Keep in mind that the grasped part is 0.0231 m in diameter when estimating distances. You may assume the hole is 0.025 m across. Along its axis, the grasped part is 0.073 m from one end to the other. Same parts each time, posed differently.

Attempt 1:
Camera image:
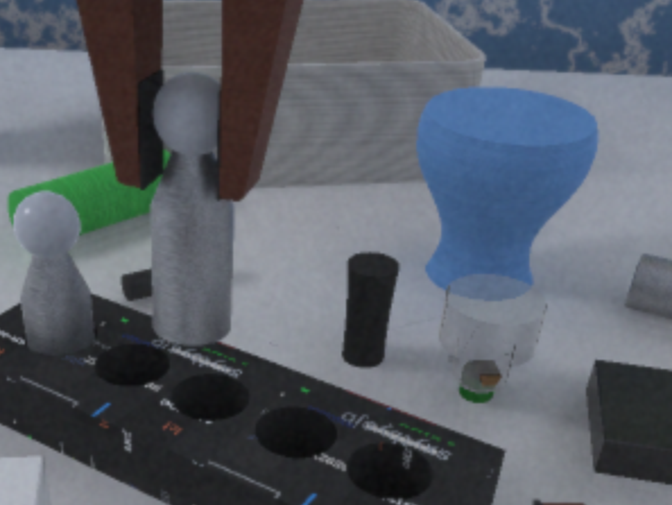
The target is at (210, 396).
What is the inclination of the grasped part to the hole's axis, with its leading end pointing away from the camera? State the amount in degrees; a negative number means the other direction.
-3.8
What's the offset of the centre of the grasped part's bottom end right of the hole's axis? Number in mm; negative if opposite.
-5.3
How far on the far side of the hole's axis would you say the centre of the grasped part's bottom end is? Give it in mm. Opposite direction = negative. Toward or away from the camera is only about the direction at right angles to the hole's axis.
-1.1
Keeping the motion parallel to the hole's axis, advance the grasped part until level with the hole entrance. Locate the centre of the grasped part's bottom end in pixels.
(193, 398)

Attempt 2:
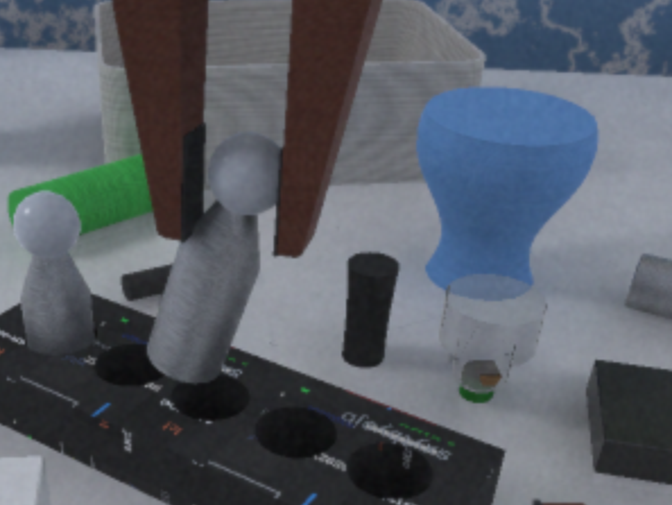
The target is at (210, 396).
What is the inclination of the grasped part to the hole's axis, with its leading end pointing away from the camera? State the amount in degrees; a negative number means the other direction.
4.8
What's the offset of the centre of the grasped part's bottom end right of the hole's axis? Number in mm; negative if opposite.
-7.8
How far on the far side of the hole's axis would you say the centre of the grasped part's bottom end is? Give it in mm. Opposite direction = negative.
-5.7
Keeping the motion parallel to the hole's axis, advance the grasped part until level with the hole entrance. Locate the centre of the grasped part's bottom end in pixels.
(185, 407)

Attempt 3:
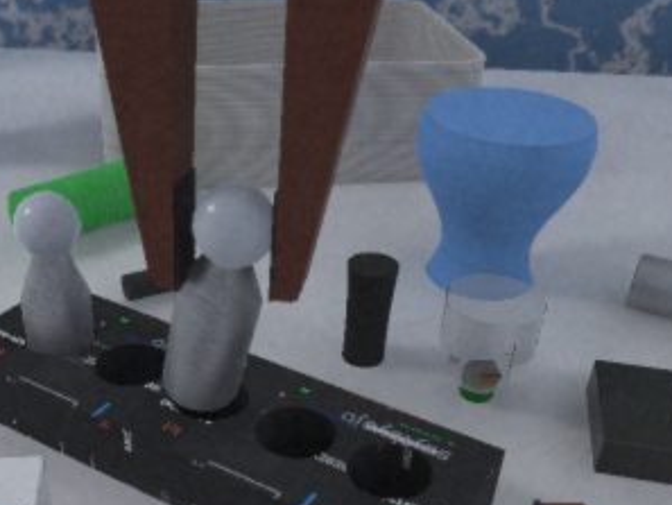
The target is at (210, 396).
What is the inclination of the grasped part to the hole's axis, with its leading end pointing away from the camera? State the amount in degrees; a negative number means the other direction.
17.0
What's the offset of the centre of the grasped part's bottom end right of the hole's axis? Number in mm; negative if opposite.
-2.9
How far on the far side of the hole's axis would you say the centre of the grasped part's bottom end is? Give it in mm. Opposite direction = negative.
-9.8
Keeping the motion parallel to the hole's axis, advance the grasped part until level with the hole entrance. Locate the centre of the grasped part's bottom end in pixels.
(201, 415)

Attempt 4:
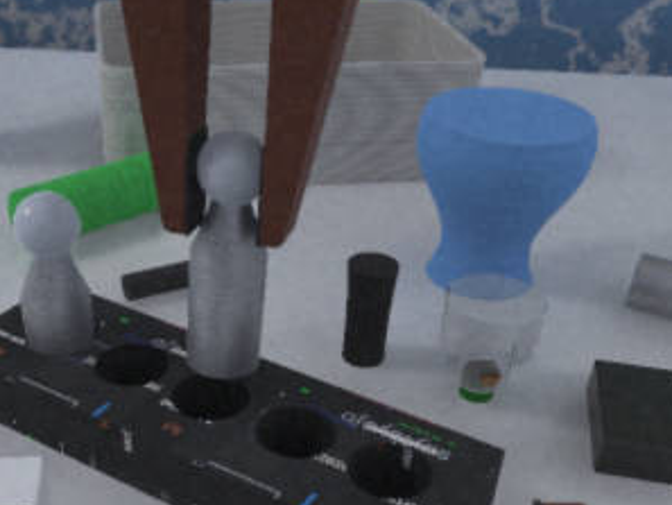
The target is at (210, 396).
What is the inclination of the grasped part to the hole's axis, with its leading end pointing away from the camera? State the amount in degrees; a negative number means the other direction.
-2.9
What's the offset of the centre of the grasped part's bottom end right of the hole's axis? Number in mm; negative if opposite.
3.8
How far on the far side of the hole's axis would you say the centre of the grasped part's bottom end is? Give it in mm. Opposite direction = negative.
7.0
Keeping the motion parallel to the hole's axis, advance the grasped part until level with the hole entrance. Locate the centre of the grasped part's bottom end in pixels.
(222, 383)

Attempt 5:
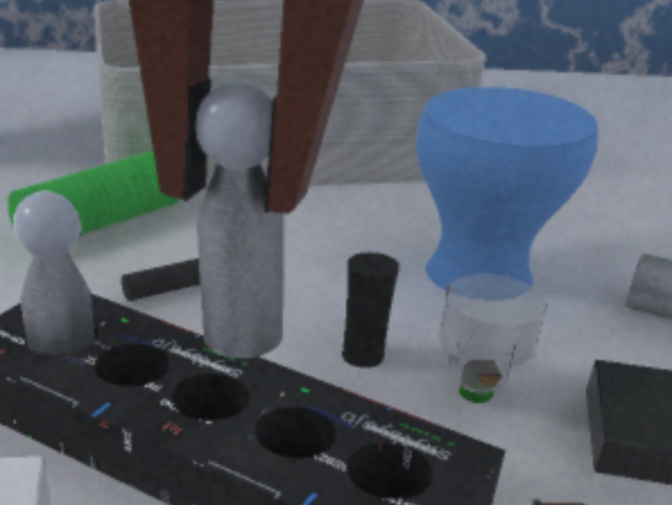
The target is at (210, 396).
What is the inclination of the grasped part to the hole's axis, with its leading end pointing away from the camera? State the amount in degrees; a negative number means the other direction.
1.8
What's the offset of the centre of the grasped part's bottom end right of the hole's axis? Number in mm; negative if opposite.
9.8
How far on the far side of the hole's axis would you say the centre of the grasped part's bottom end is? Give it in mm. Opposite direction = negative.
-9.0
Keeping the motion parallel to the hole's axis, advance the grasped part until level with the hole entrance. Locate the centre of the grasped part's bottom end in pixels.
(241, 414)

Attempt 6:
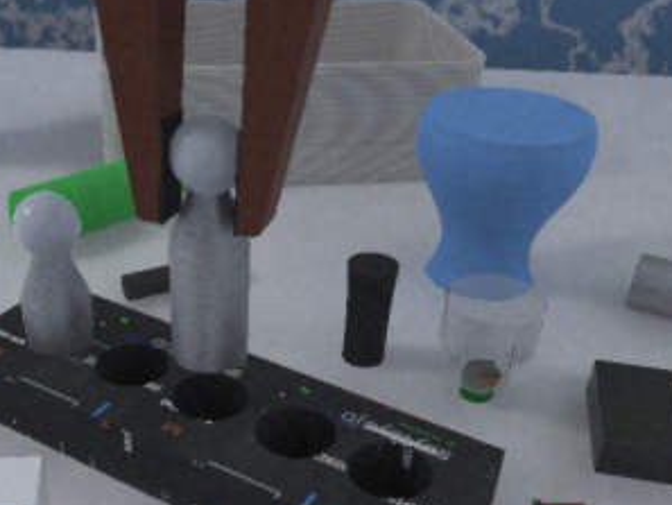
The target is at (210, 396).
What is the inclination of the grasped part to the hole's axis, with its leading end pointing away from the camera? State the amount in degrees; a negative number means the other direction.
0.0
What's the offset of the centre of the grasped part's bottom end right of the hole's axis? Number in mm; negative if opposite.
0.0
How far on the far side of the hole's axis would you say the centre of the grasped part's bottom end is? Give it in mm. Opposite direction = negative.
0.0
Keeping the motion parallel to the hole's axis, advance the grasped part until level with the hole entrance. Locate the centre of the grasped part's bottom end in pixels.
(210, 396)

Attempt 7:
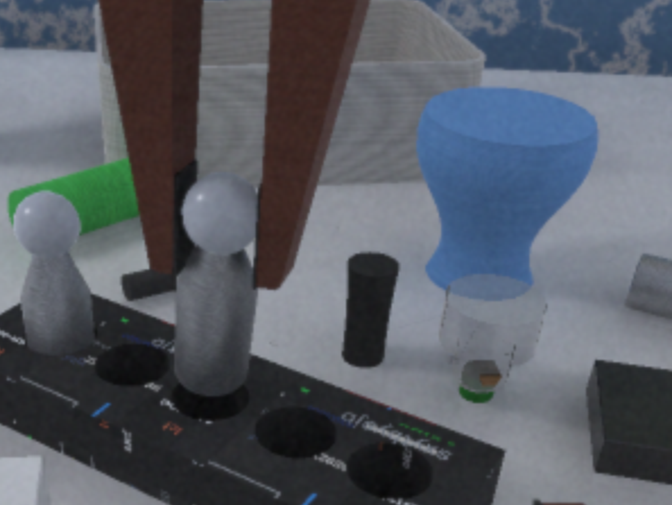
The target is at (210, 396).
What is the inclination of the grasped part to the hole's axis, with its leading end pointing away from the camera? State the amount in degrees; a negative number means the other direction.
16.0
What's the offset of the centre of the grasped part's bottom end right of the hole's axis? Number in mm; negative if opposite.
0.3
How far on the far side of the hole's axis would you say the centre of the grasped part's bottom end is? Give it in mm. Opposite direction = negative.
2.2
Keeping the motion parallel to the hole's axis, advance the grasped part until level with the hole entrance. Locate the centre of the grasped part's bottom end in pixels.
(211, 392)
